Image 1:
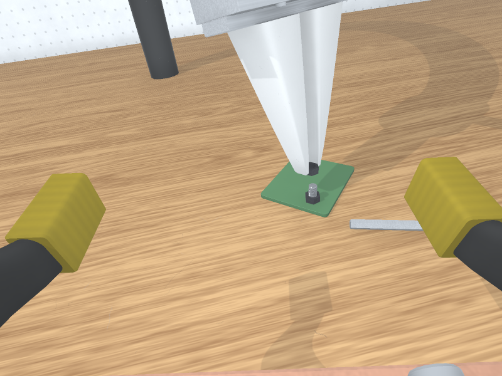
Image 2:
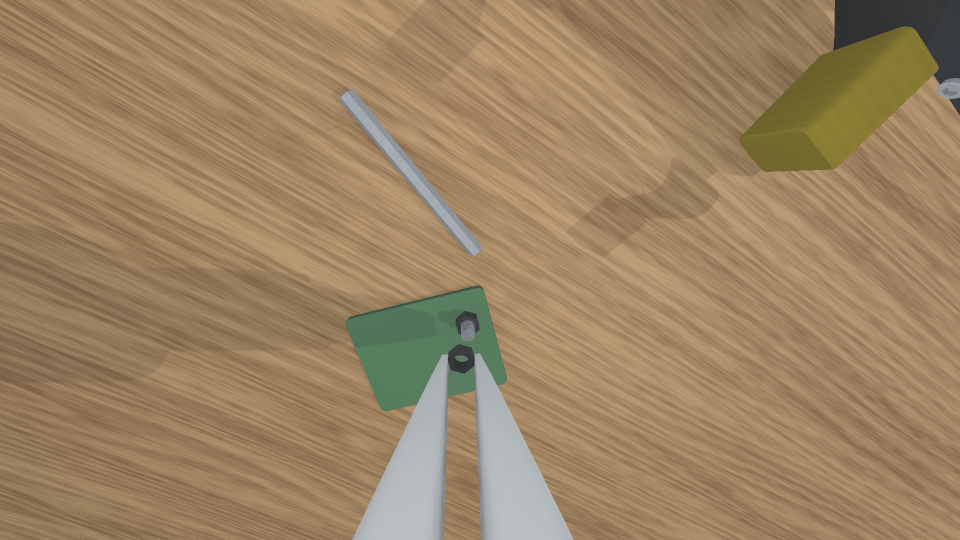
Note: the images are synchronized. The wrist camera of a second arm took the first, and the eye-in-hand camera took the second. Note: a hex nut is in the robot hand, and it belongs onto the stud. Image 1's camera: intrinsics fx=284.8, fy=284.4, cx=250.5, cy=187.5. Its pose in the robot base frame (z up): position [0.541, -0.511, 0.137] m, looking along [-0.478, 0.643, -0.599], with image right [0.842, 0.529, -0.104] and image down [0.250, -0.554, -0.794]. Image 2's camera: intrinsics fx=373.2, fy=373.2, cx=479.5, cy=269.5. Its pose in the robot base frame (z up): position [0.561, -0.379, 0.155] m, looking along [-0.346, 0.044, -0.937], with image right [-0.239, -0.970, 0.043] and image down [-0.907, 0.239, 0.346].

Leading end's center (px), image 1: (310, 172)
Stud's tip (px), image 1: (312, 185)
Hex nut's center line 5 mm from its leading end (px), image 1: (311, 165)
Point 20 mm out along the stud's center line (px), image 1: (313, 161)
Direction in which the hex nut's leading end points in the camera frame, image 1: [0.06, 0.84, 0.54]
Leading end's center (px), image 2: (461, 354)
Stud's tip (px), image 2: (468, 335)
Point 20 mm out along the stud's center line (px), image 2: (468, 363)
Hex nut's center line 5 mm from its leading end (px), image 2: (460, 362)
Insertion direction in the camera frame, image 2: [-0.04, -0.35, 0.94]
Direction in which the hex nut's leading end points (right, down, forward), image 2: [0.04, -0.36, 0.93]
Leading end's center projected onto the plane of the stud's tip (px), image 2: (461, 344)
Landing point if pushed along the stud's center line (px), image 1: (310, 181)

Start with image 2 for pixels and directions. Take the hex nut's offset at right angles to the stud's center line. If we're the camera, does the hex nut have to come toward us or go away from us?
toward us

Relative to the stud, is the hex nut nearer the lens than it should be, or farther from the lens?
Farther

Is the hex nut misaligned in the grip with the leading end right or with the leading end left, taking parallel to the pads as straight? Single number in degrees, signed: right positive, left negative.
5

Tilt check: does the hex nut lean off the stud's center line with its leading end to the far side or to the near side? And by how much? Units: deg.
1° to the near side

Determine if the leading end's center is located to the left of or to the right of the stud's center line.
Left

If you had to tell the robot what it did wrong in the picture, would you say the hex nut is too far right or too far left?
I'd say it's too far left.
